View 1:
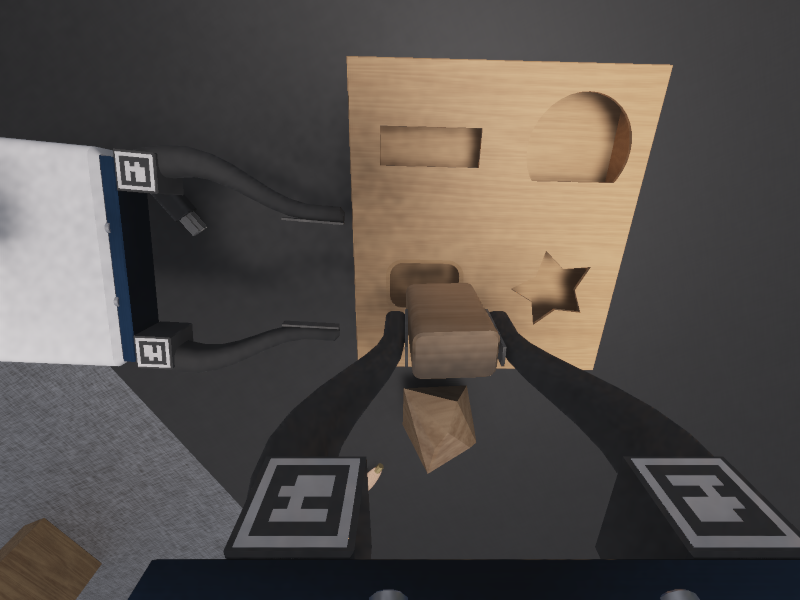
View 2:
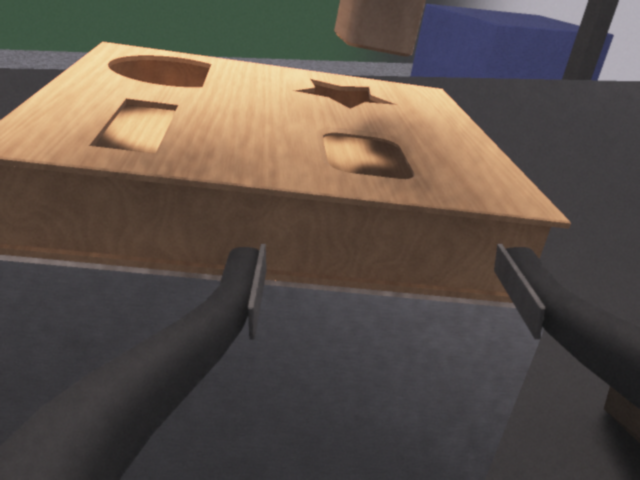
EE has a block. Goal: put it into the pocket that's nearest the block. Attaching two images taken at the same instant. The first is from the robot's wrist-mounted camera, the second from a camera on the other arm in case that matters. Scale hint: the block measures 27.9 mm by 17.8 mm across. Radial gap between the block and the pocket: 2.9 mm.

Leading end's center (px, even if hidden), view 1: (439, 302)
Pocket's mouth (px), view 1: (424, 287)
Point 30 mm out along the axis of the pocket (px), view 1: (427, 312)
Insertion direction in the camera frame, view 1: [0.00, -0.40, 0.92]
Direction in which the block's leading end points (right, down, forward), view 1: [-0.06, -0.44, 0.89]
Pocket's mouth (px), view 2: (367, 151)
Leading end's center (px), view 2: (370, 44)
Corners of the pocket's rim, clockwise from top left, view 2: (321, 127), (396, 137), (419, 178), (331, 168)
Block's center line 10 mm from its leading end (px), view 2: (379, 5)
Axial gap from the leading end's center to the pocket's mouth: 28.0 mm
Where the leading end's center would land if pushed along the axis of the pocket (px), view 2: (352, 143)
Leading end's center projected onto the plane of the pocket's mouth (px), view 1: (434, 280)
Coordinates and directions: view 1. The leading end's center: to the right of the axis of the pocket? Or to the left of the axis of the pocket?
Right
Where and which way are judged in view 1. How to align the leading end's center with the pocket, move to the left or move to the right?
Left
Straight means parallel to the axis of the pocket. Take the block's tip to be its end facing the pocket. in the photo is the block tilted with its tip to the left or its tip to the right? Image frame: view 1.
left
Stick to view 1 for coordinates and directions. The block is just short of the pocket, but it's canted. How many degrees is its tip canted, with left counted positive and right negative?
+2.7°
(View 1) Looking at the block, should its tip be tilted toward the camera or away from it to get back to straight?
away
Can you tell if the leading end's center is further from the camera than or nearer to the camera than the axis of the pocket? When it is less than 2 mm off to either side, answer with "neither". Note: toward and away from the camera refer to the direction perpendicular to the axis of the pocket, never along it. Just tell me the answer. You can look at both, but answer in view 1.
Nearer
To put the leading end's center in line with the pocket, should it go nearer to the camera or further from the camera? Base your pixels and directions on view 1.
Further
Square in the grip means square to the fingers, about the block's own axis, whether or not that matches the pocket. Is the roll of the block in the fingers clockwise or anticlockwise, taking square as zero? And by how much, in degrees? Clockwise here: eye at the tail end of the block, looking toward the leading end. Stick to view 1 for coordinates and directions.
0.1° clockwise
